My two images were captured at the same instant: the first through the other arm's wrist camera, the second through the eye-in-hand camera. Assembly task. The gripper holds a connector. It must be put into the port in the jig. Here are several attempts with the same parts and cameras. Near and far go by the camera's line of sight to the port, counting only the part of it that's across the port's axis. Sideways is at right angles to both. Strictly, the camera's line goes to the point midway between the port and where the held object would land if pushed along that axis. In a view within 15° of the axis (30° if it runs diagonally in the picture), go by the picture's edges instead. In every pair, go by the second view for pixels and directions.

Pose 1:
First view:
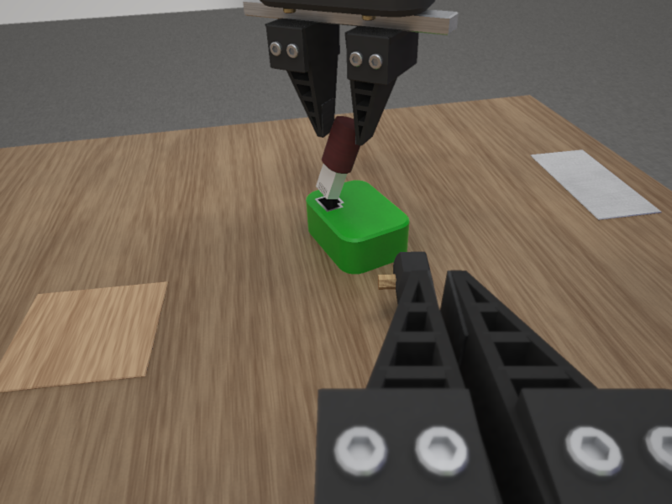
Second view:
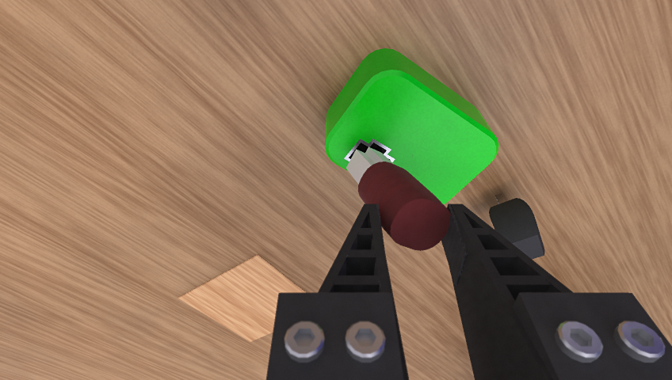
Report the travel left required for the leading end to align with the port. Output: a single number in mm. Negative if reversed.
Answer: -1.3
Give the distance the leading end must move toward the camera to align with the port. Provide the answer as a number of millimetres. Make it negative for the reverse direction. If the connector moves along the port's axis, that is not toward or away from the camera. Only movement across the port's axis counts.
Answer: -1.1
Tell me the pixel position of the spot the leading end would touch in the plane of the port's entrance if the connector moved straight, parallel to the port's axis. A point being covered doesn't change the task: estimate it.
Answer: (365, 156)

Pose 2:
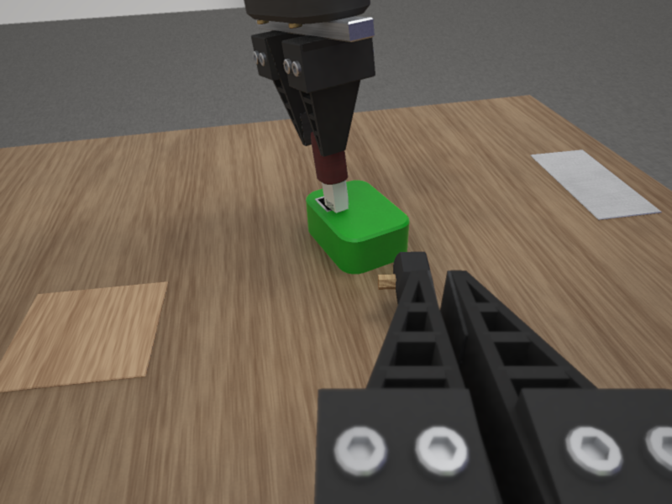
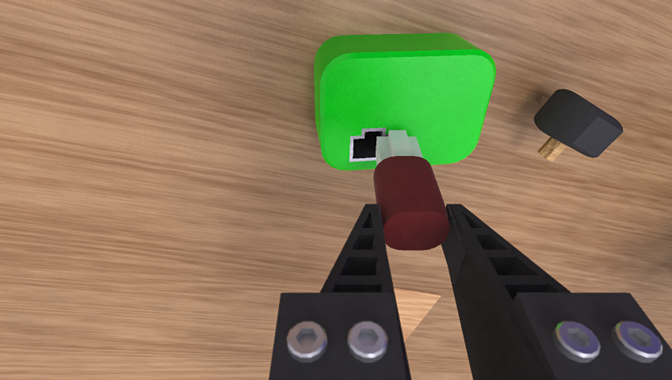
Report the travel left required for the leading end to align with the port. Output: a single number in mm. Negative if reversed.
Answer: 6.5
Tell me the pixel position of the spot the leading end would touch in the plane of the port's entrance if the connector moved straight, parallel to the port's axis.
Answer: (394, 144)
